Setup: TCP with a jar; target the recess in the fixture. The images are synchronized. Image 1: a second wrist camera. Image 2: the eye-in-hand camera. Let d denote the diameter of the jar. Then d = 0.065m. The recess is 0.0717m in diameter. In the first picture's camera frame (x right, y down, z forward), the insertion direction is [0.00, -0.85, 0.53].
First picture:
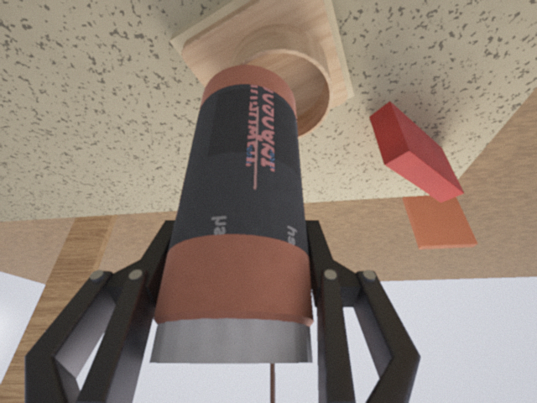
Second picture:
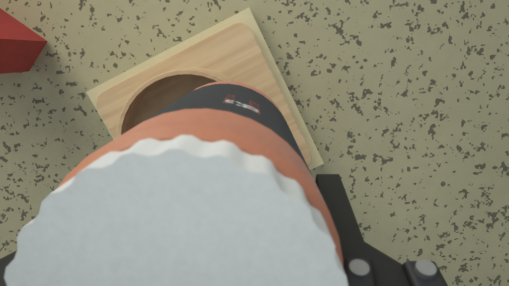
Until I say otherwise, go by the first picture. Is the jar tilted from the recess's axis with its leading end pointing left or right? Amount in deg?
0°
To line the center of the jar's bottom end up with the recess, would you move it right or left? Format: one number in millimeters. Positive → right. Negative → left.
21.0
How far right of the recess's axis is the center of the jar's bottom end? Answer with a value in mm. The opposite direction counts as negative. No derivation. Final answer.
-21.0
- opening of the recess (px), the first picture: (278, 104)
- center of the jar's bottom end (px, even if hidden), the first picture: (249, 108)
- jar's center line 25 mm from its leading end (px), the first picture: (247, 133)
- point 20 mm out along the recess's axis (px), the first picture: (279, 123)
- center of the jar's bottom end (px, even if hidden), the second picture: (227, 143)
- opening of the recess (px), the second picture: (188, 142)
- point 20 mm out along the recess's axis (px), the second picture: (182, 150)
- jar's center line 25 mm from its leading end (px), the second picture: (224, 154)
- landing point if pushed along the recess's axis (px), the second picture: (227, 141)
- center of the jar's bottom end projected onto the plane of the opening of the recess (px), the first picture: (249, 104)
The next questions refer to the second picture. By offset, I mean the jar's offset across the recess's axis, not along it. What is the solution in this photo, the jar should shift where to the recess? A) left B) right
A
